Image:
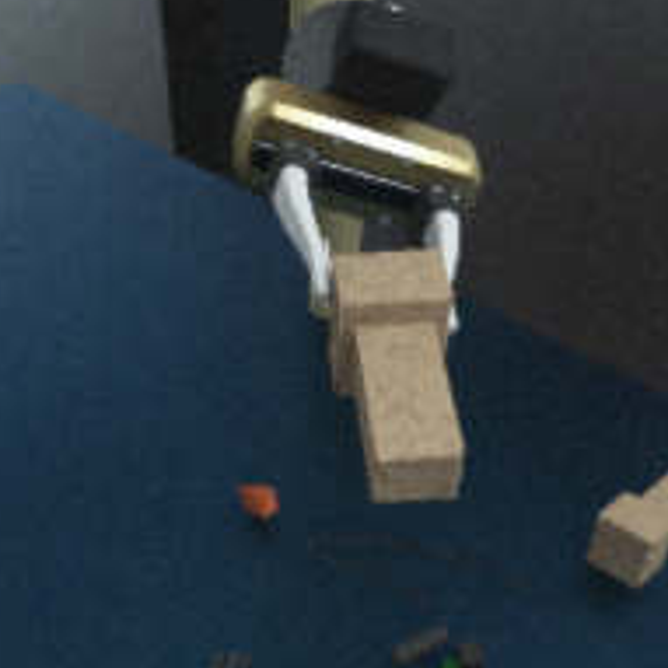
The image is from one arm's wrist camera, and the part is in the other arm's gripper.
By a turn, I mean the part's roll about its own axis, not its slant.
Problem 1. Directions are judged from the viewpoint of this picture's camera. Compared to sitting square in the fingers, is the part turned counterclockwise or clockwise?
counterclockwise
